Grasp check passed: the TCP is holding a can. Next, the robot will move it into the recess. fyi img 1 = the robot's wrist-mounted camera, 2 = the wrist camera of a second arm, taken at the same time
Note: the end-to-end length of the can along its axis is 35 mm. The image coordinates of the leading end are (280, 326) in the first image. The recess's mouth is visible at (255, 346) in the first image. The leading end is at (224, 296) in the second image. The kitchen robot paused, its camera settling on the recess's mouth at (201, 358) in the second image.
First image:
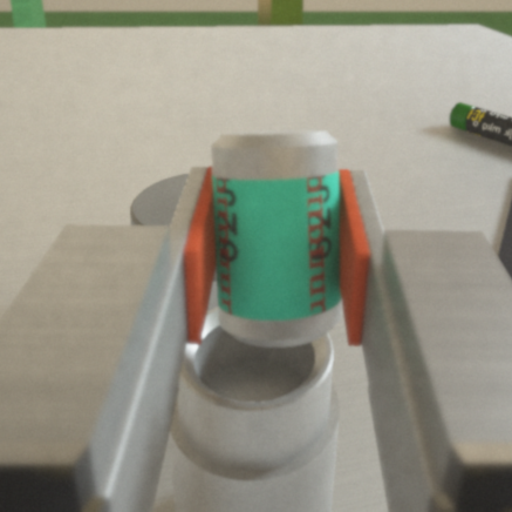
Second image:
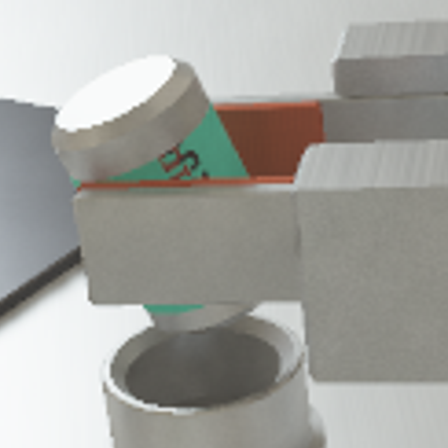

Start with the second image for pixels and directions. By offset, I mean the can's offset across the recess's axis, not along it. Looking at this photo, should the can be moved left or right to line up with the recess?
It should be moved left.

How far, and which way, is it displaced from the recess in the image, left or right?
4 mm right
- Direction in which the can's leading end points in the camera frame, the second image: [0.43, 0.76, 0.49]
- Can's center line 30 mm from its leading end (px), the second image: (131, 122)
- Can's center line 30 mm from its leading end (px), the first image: (275, 159)
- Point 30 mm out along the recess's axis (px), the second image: (175, 170)
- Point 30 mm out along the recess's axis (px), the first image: (256, 206)

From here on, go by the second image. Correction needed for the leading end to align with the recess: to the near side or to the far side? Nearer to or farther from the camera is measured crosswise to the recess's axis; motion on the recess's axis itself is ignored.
Near side

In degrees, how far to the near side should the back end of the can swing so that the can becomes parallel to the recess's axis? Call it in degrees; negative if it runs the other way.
1

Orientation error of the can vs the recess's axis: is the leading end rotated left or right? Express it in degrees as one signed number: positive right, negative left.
19

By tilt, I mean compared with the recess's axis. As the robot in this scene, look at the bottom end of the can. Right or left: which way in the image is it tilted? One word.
right
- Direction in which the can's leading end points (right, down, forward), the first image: [0.03, 1.00, 0.09]
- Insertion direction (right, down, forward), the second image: [0.12, 0.83, 0.54]
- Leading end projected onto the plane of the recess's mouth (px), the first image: (280, 359)
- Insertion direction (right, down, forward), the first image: [-0.04, 0.92, 0.40]
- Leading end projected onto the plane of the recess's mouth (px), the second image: (229, 341)

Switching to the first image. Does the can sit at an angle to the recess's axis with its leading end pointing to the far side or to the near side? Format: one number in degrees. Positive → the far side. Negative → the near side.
-19

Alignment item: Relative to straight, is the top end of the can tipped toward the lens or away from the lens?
The top end is tipped 19° away from the lens.
